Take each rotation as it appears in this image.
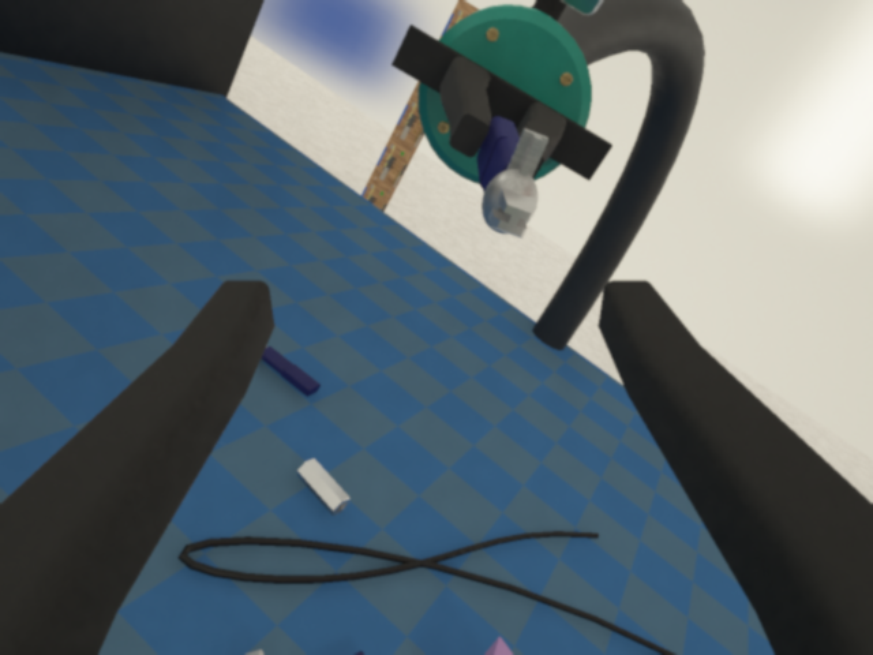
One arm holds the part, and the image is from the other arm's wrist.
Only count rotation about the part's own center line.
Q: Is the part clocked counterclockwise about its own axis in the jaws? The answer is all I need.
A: Yes
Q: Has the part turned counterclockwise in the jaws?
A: Yes
